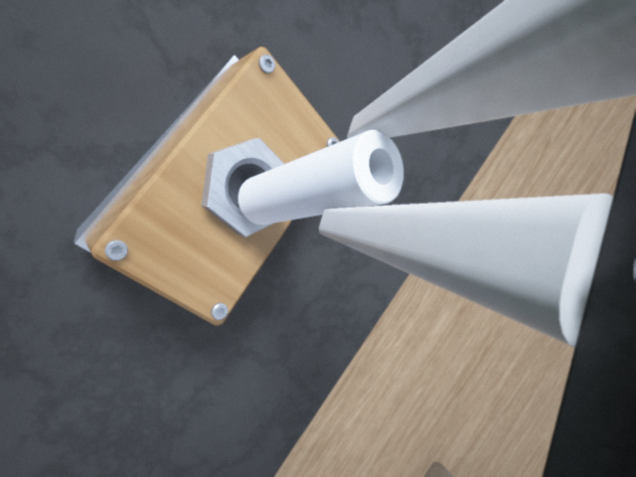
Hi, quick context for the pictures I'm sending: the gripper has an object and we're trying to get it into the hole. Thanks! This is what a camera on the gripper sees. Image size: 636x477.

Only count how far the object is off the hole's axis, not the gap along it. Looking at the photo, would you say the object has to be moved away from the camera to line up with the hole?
No
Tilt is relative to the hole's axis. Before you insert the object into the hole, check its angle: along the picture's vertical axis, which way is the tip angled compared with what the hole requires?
Down
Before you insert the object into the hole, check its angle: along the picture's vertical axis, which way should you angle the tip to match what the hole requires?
Up
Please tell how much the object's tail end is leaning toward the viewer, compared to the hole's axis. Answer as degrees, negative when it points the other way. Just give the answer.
-1
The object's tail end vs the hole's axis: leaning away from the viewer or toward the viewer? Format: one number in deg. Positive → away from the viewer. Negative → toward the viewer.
1
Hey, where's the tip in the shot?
(260, 200)
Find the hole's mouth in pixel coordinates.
(253, 188)
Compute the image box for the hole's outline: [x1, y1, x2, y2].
[230, 163, 274, 212]
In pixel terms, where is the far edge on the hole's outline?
(274, 189)
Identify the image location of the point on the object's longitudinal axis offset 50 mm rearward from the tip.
(357, 173)
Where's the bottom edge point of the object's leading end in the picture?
(261, 224)
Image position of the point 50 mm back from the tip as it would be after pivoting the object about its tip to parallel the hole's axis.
(353, 210)
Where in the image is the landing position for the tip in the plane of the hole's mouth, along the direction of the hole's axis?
(255, 200)
